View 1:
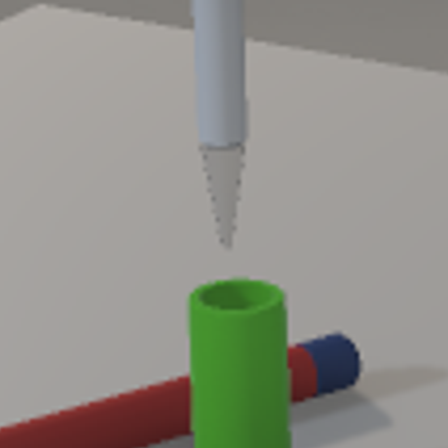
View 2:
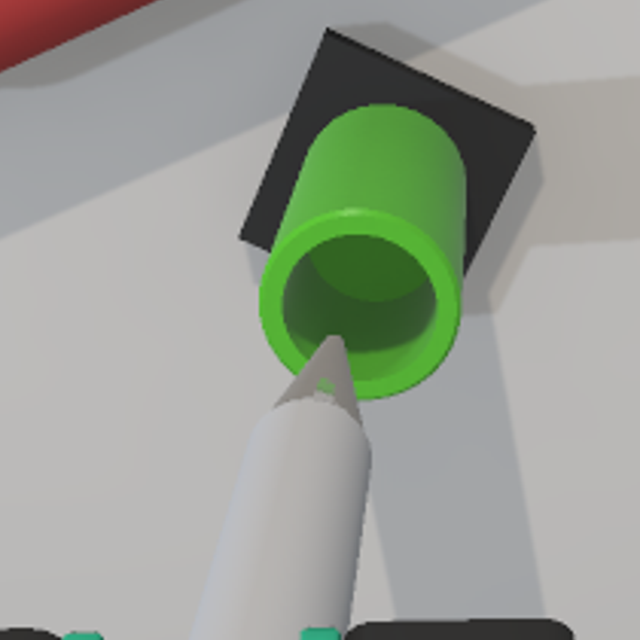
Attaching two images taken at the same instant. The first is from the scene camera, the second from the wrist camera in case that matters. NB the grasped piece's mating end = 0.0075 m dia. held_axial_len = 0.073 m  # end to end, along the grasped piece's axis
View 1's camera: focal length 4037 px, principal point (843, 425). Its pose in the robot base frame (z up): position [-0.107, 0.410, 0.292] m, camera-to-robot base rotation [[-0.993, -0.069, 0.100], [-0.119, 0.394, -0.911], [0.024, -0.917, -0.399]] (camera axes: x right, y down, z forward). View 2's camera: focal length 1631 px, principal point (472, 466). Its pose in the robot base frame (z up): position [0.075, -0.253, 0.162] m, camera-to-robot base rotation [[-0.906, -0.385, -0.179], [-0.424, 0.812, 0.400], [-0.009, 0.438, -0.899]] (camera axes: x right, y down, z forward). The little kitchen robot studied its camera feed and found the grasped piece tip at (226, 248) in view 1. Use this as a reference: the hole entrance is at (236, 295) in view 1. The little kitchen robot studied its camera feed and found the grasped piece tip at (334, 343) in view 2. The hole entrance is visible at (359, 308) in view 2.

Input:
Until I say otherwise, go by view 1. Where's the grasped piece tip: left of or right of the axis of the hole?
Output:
left
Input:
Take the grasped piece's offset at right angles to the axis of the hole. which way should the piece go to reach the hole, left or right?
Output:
right
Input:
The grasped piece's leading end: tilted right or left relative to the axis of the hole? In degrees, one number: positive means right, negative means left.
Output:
0
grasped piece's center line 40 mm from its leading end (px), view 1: (218, 22)
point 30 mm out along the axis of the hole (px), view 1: (230, 129)
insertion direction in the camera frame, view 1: [-0.02, 0.92, 0.40]
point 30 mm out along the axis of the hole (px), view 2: (326, 472)
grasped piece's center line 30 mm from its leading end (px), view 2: (293, 530)
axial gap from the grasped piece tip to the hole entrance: 8.6 mm
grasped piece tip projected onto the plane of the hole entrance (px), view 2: (343, 304)
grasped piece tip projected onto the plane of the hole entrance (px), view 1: (228, 295)
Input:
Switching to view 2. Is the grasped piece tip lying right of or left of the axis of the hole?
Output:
left
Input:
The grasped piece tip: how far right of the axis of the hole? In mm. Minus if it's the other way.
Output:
-1.4
